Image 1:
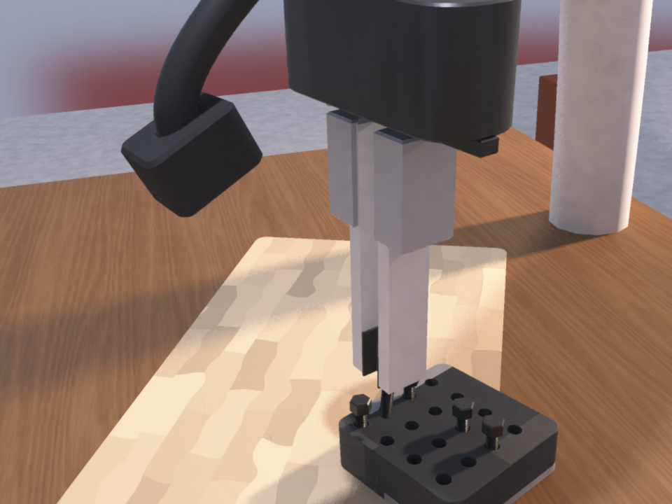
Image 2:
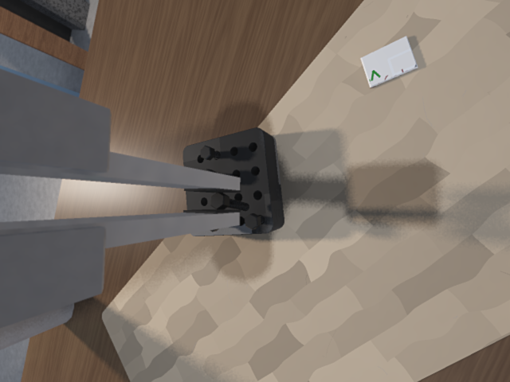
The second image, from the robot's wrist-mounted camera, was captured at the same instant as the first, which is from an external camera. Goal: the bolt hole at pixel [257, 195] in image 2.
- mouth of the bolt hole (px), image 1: (386, 440)
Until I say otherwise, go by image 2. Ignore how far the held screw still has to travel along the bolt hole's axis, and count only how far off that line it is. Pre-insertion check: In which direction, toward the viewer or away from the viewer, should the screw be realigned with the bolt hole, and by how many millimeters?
Toward the viewer, 6.0 mm
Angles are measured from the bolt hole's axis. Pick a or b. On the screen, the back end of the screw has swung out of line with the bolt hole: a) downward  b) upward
b
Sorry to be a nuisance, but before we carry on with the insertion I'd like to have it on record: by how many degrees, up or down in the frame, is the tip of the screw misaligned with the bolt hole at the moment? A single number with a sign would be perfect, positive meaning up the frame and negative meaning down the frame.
-9.2°
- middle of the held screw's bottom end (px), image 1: (385, 414)
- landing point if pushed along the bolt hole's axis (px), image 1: (385, 427)
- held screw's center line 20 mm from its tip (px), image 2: (230, 203)
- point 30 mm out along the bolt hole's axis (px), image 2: (235, 195)
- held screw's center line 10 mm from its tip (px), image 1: (387, 398)
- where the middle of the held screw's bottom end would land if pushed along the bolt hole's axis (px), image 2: (250, 206)
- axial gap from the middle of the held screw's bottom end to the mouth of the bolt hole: 7.5 mm
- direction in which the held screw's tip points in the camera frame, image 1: [-0.05, 0.84, 0.54]
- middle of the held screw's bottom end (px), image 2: (245, 207)
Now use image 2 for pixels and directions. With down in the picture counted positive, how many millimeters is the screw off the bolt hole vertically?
8.0 mm
